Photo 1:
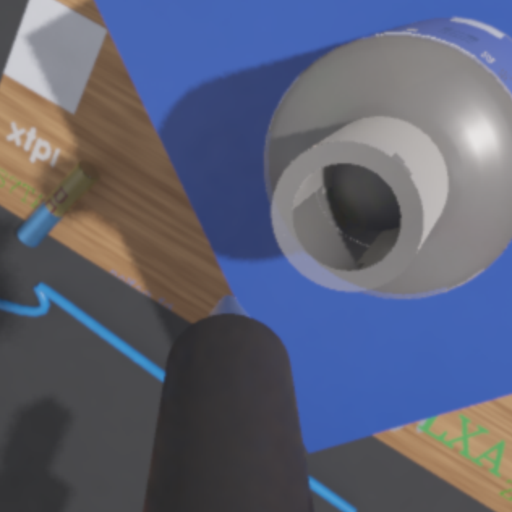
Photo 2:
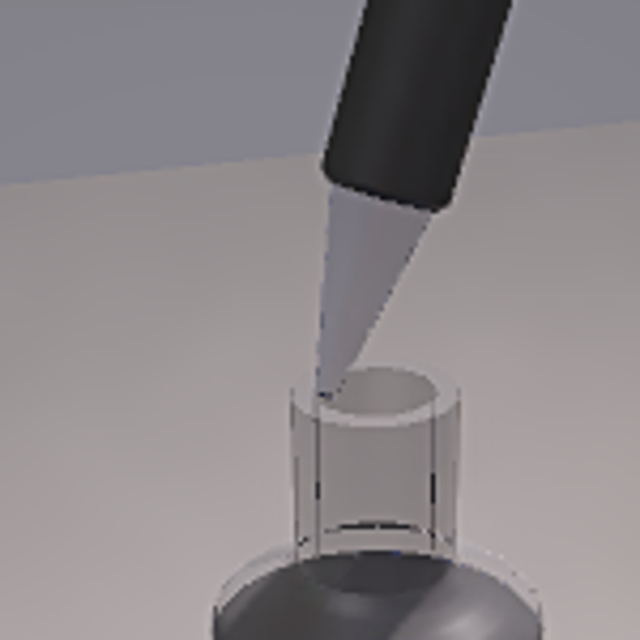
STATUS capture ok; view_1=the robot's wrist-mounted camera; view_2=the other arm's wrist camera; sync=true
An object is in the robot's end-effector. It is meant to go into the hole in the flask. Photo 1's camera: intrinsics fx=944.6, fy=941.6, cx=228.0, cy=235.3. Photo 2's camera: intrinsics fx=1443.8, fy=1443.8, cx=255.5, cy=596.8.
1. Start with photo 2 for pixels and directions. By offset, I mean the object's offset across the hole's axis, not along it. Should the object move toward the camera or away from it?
away
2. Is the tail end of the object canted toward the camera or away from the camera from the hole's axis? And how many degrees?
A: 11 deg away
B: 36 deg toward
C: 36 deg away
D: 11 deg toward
A
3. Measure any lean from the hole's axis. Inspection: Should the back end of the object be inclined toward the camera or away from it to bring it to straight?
The back end should be inclined 11° toward the camera.
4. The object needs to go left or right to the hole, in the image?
Right
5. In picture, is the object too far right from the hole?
No
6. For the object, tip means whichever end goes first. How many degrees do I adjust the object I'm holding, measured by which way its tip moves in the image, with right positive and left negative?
17°
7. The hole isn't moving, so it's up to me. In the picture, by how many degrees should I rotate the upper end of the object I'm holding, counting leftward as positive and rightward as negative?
17°
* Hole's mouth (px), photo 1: x=345, y=217
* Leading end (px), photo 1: x=228, y=303
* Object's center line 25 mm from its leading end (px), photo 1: x=228, y=375
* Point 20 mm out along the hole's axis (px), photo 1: x=307, y=256
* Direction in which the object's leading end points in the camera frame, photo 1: [0.00, -0.27, 0.96]
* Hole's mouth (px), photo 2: x=374, y=391
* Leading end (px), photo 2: x=324, y=395
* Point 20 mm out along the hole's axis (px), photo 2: x=374, y=238
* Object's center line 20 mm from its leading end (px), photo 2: x=374, y=224
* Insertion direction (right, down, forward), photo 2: [0.05, 0.85, 0.52]
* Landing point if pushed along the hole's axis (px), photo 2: x=326, y=453
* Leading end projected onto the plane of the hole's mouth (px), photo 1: x=245, y=287
